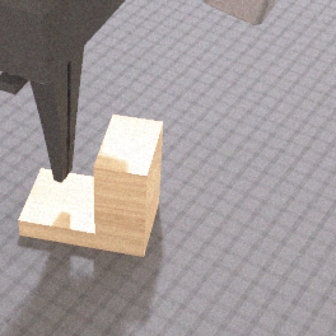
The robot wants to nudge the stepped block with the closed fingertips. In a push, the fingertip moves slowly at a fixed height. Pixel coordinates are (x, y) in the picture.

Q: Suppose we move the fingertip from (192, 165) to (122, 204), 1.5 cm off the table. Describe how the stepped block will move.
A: It slides, and turns clockwise by about 15° (seen from above).
